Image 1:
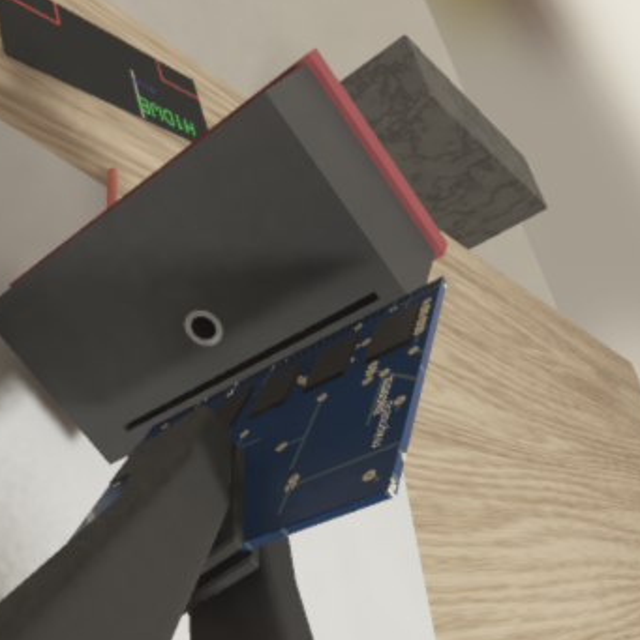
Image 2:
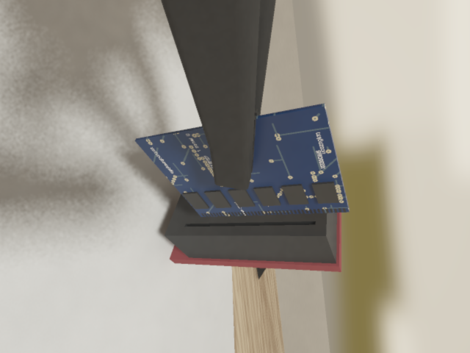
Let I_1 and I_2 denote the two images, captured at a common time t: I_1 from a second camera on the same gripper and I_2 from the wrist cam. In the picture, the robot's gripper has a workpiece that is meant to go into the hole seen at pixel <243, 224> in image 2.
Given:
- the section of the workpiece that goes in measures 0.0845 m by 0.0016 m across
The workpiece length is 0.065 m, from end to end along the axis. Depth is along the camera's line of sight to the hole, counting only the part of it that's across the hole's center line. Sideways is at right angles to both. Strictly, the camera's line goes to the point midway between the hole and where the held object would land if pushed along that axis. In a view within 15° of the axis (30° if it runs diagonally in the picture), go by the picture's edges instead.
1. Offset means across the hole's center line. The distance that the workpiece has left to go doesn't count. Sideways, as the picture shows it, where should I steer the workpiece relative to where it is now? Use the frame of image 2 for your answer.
Further left
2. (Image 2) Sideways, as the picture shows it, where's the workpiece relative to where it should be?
Too far right
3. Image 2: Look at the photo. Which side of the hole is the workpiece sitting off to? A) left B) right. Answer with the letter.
B
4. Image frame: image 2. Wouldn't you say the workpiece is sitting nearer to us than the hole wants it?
Yes
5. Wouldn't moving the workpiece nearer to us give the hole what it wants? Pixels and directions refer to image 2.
No
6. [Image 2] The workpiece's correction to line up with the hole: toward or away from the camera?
Away
